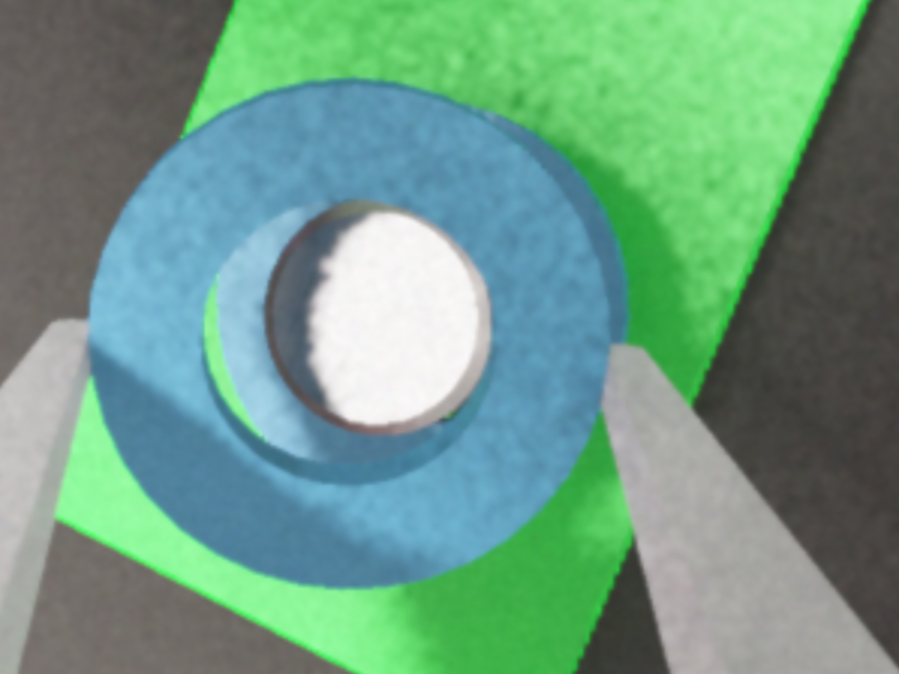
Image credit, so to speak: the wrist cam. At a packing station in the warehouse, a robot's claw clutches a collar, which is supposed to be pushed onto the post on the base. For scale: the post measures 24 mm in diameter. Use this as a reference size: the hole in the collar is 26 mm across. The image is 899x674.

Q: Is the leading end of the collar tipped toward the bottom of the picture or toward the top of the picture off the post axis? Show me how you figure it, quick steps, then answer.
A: Leading end at [347, 327]
10 mm back along its center line: [349, 358]
If it were straight, that would be at [316, 336]
The difference has a component of 21.6 px toward the bottom of the picture
At about 11.74 px/mm, that's 21.6 / 11.74 = 1.8 mm
Its back end leans asin(1.8 / 10) = 10° that way, so its leading end points toward the top of the picture
Final answer: up
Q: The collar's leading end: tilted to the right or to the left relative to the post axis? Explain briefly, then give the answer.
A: Leading end at [347, 327]
10 mm back along its center line: [349, 358]
If it were straight, that would be at [316, 336]
The difference has a component of 31.0 px to the right
At about 11.31 px/mm, that's 31.0 / 11.31 = 2.7 mm
Its back end leans asin(2.7 / 10) = 16° that way, so its leading end points to the left
Final answer: left
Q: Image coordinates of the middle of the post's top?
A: [372, 317]
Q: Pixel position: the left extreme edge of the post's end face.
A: [272, 315]
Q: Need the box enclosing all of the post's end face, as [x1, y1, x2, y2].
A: [272, 212, 476, 422]
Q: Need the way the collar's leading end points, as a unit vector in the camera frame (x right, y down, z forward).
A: [0.01, -0.19, 0.98]
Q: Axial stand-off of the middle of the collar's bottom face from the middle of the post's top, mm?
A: Can't tell exactly when looking along the axis: about 13 to 32 mm. A look from the side would help.
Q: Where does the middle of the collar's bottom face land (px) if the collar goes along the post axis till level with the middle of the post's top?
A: [390, 315]
